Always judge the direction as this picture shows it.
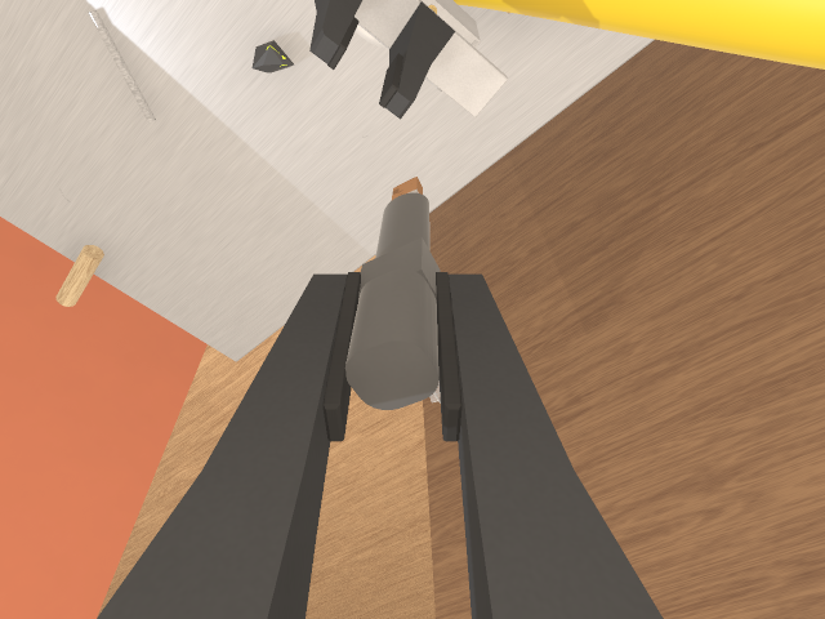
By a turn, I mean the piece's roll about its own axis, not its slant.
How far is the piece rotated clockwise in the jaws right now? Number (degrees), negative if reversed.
-27.3
